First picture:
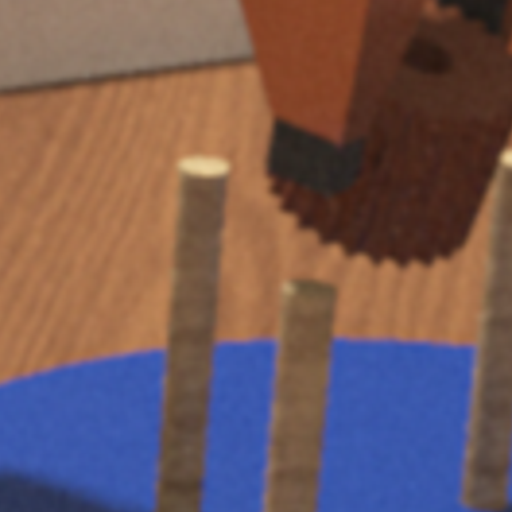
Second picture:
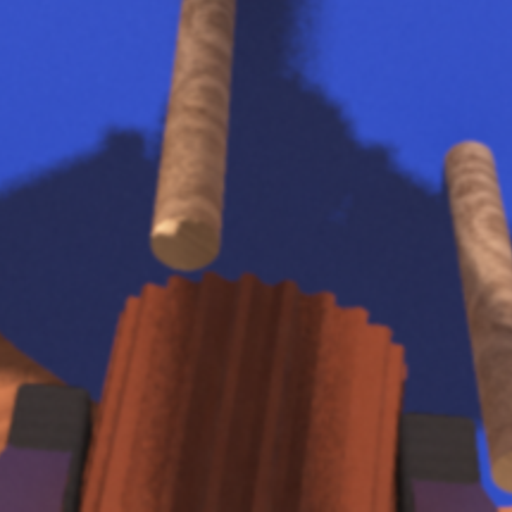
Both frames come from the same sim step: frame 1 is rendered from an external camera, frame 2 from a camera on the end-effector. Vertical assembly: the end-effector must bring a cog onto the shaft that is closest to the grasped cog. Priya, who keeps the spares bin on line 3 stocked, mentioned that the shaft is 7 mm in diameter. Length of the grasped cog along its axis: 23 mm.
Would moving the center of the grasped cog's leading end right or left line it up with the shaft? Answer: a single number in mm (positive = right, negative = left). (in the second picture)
-8.1

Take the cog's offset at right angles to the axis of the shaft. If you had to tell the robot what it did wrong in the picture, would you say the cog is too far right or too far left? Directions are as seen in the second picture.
I'd say it's too far right.

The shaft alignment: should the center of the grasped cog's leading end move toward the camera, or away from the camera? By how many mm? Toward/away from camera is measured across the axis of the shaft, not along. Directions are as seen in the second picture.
Toward, 2.4 mm

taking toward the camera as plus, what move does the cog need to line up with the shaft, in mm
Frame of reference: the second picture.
+2.4 mm

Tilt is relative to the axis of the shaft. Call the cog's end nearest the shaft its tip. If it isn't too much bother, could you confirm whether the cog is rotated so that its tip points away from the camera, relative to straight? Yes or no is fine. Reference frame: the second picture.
No

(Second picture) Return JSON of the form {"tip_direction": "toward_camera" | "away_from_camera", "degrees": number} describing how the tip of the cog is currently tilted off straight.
{"tip_direction": "toward_camera", "degrees": 20}
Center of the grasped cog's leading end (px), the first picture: (368, 200)
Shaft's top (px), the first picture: (309, 288)
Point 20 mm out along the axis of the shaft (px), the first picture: (323, 139)
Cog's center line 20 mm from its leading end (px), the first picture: (416, 75)
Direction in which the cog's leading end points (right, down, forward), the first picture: [-0.25, 0.79, 0.56]
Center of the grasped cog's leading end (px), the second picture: (261, 344)
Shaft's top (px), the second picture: (185, 243)
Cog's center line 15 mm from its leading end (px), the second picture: (237, 501)
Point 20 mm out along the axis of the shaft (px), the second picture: (170, 394)
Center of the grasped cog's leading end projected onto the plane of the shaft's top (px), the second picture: (262, 268)
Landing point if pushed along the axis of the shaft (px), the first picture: (360, 277)

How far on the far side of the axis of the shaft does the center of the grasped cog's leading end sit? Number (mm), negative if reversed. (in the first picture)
5.5

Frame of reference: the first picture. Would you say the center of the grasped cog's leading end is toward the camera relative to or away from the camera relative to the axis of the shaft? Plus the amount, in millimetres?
Away, 5.5 mm
